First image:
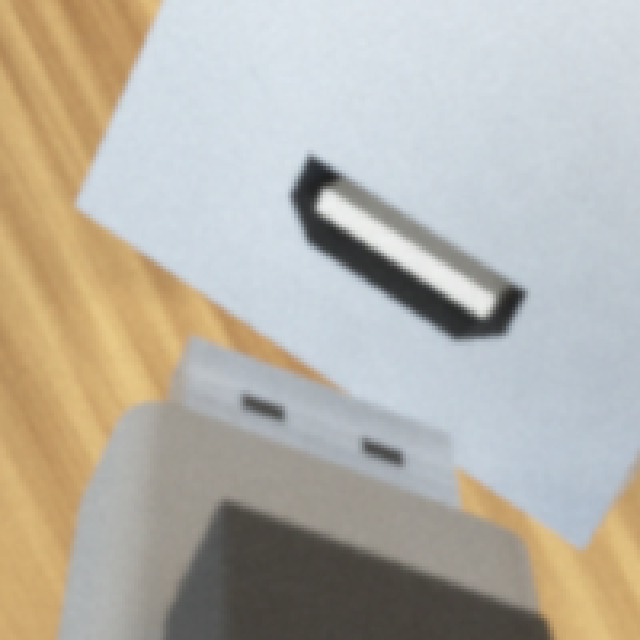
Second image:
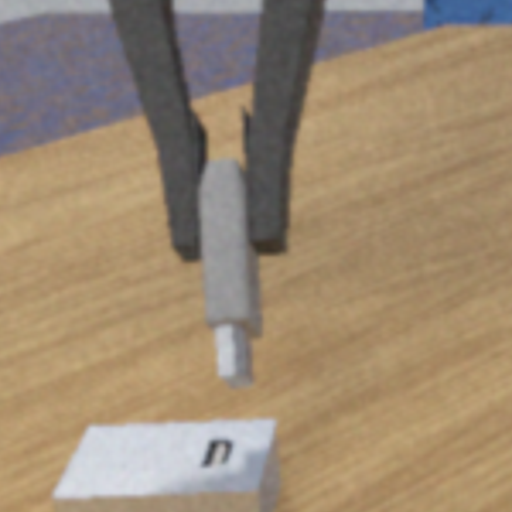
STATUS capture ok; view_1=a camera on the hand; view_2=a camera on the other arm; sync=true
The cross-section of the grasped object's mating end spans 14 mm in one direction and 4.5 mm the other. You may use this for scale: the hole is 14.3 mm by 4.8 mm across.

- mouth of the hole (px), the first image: (398, 256)
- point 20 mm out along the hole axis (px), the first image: (233, 381)
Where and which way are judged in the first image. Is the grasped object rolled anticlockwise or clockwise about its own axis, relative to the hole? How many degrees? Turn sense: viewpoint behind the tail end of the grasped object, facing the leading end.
0°
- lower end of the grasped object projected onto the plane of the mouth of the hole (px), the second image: (243, 447)
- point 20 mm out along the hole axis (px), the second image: (208, 344)
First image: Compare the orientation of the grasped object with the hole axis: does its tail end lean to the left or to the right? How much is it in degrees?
right, 25°
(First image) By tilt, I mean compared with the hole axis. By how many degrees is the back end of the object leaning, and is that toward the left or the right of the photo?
25°, toward the right.
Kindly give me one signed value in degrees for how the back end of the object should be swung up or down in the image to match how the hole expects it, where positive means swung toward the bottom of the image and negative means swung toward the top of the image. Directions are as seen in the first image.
-10°
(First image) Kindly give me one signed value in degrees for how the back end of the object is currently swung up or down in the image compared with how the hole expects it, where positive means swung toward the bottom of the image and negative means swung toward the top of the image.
+10°
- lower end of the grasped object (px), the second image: (237, 382)
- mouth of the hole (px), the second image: (218, 452)
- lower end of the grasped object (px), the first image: (303, 417)
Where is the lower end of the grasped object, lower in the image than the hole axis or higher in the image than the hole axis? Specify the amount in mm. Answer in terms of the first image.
lower, 4.7 mm
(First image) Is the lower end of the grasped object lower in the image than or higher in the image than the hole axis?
lower
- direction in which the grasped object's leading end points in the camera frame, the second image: [0.03, 0.98, -0.19]
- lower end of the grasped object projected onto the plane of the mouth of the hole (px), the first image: (396, 338)
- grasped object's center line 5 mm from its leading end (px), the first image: (304, 476)
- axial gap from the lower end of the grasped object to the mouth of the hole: 12.2 mm
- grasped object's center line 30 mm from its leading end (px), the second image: (229, 216)
